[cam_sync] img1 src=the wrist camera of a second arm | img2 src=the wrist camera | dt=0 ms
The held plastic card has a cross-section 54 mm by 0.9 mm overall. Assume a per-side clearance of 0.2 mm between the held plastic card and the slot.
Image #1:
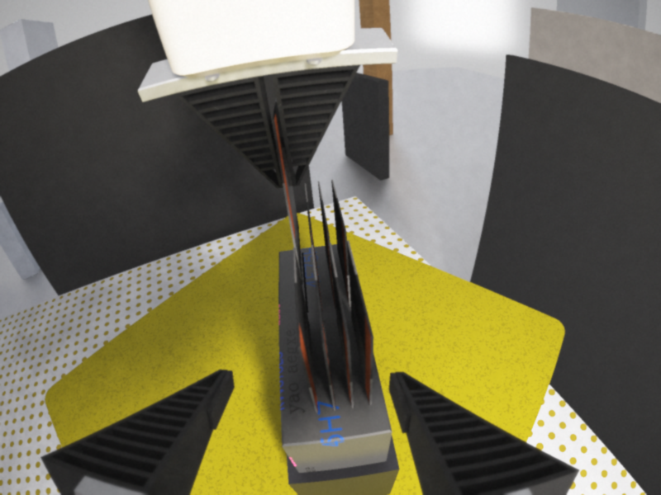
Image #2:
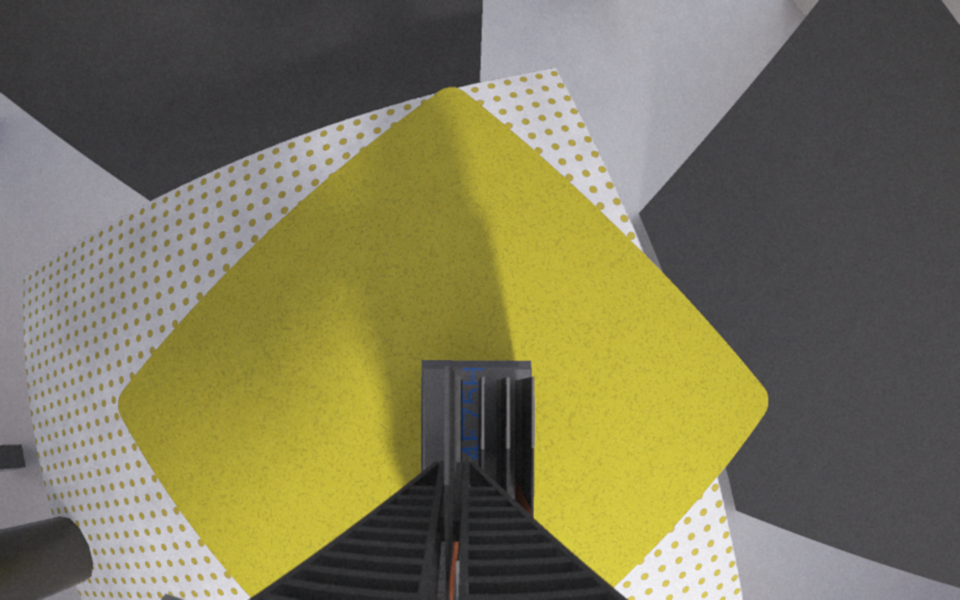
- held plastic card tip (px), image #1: [299, 252]
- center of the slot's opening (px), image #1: [304, 279]
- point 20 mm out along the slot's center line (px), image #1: [300, 254]
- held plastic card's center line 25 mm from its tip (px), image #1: [293, 216]
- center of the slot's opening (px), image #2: [460, 442]
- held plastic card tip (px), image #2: [459, 448]
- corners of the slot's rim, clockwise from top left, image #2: [459, 382], [462, 382], [462, 500], [459, 500]
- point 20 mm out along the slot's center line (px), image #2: [459, 448]
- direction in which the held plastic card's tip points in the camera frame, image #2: [-0.02, 0.21, 0.98]
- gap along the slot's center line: 21.3 mm
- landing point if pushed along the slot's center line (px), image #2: [460, 442]
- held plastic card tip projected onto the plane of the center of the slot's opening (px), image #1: [304, 279]
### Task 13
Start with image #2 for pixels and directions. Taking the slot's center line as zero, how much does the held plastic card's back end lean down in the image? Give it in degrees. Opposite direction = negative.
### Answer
0
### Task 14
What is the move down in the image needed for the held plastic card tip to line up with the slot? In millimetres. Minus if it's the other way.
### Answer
0.1
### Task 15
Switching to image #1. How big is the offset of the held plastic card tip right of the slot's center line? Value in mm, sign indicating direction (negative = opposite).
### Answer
0.0
